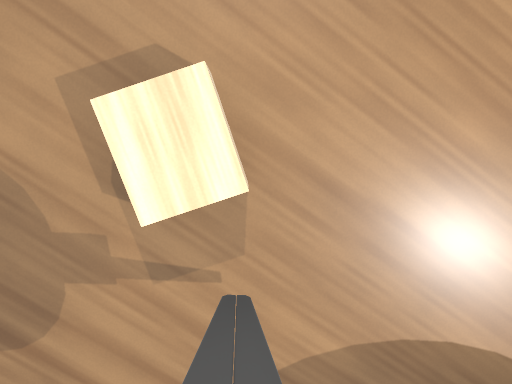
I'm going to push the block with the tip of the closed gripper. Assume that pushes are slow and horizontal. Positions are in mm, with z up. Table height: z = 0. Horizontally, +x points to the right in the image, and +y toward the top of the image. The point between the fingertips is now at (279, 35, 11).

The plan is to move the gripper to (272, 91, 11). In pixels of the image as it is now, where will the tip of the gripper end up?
(214, 133)

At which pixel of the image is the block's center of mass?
(178, 145)

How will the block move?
It slides, and turns counterclockwise by about 25° (seen from above).
